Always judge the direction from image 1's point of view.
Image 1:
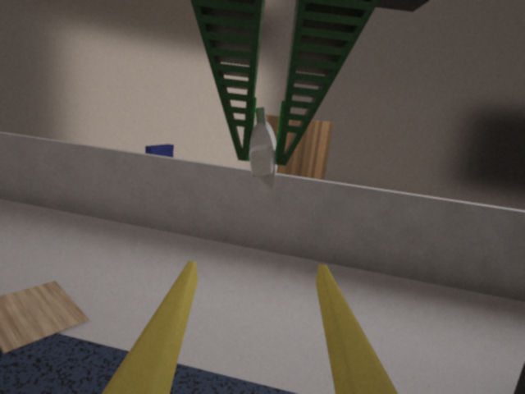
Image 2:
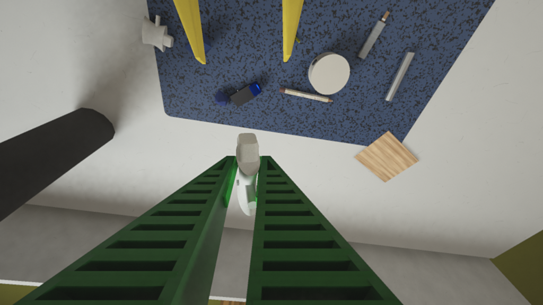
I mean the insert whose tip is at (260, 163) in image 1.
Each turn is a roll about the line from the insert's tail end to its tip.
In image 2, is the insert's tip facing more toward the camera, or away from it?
Toward
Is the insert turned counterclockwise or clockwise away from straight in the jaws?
Counterclockwise
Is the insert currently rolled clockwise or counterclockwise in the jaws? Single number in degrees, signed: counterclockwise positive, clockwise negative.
12
